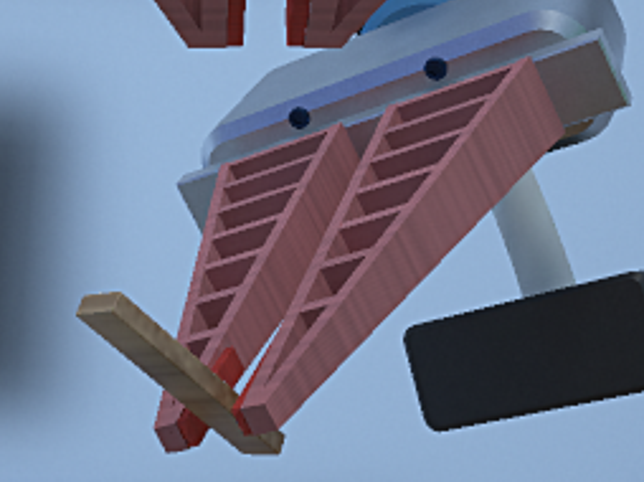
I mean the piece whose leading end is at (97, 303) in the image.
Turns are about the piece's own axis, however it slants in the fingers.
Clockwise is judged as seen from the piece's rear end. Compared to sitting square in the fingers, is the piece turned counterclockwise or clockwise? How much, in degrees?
12° counterclockwise
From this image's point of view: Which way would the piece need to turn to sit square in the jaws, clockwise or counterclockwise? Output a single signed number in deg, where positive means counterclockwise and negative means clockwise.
+12
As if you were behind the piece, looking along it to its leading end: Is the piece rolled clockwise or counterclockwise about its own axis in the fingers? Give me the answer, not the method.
Counterclockwise
